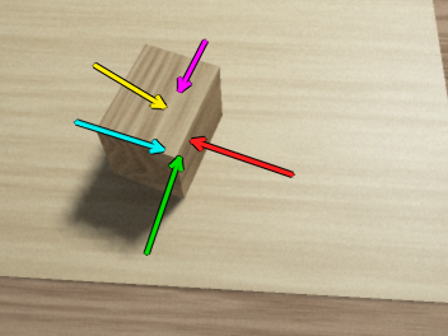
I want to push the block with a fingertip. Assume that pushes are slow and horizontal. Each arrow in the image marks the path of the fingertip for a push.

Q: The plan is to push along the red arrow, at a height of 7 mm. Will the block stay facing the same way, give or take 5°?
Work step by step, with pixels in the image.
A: The push goes from (291, 174) to (192, 140).
In the image, it goes mostly left.
The center of mass is at (165, 122). Projected to the push's height, it's at (167, 132).
The push's line passes through the center of mass.
Pushing left, through the center of mass, slides it with almost no turn.
Answer: Yes.
